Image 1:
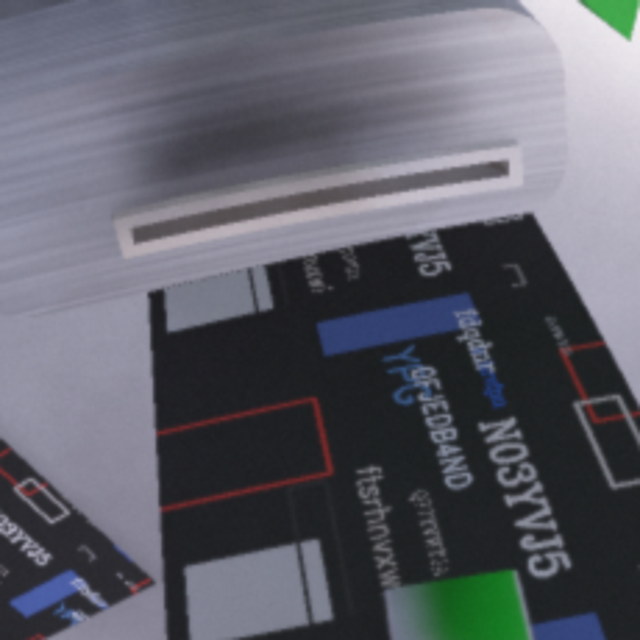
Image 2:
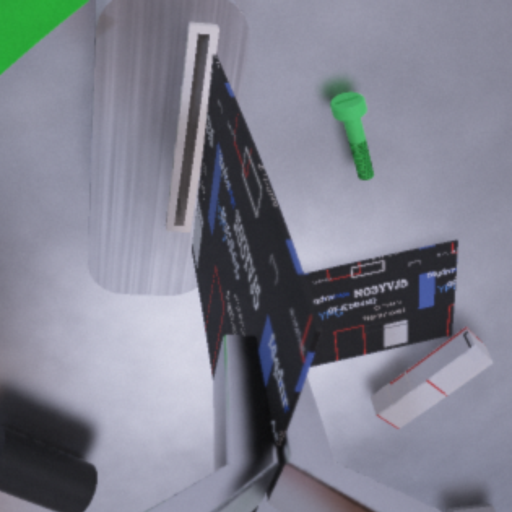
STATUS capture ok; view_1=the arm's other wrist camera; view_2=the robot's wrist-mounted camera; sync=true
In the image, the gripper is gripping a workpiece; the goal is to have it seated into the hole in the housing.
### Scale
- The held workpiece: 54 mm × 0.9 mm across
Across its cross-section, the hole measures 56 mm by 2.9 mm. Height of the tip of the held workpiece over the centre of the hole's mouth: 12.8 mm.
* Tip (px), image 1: (341, 249)
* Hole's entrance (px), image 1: (321, 197)
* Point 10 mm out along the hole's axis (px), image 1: (332, 231)
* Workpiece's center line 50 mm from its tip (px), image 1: (415, 501)
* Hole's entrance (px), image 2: (191, 136)
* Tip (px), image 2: (203, 159)
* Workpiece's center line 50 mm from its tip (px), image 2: (237, 298)
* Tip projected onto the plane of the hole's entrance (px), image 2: (197, 135)
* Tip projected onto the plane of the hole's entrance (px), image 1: (326, 205)

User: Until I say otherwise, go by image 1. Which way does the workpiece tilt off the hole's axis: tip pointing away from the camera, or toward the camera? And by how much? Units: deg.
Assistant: 0 deg

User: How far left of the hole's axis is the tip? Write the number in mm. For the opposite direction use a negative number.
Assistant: -0.4

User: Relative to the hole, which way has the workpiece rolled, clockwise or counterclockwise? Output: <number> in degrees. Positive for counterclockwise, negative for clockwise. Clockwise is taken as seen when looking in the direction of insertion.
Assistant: +2

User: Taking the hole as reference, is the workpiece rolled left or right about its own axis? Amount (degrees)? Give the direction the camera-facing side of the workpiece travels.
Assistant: Left, 2 deg

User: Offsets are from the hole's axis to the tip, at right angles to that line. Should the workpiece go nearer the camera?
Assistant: Yes

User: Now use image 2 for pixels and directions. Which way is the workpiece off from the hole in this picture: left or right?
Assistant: right
